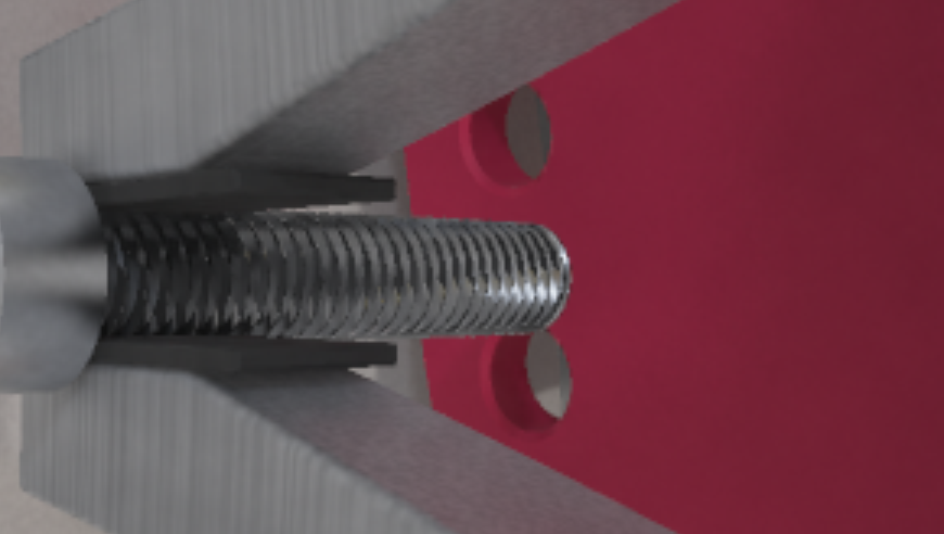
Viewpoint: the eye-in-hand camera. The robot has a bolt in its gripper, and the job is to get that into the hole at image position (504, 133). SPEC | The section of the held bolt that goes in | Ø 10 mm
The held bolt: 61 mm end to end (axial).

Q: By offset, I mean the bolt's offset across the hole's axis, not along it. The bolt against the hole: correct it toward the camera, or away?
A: away

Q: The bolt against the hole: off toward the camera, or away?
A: toward the camera

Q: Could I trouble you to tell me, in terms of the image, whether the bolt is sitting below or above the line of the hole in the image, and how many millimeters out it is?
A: Below, 13.6 mm

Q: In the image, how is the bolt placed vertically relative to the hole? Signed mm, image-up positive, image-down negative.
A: -13.6 mm

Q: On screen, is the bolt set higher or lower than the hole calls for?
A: lower

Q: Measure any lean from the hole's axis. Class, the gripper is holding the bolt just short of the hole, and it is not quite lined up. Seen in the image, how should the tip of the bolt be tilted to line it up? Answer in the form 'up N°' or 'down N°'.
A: up 7°

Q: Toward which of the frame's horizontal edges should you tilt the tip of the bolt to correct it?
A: Toward the top edge

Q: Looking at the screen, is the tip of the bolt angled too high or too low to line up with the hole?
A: Too low
